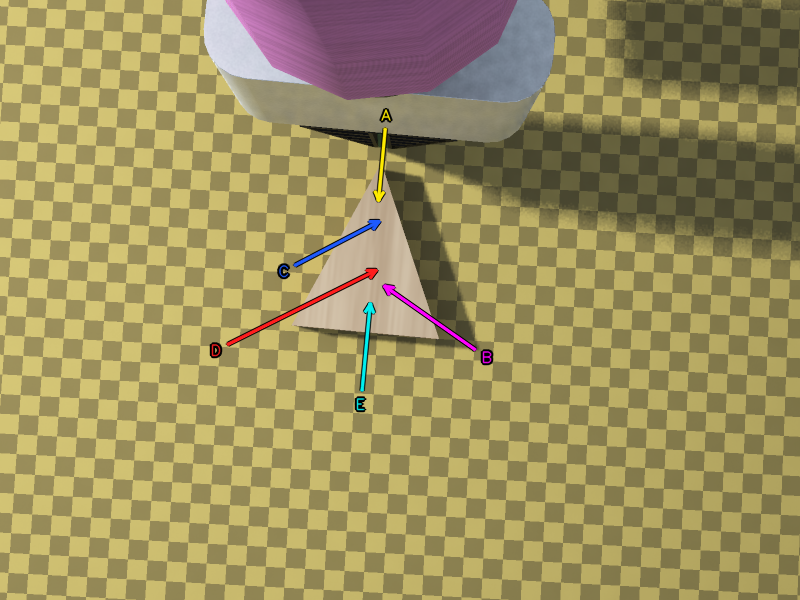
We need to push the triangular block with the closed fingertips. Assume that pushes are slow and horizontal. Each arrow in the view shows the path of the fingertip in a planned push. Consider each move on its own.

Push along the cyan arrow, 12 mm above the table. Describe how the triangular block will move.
It slides along with almost no turn.

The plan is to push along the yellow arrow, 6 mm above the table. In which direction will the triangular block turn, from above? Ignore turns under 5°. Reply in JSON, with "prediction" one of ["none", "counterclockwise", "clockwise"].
{"prediction": "none"}
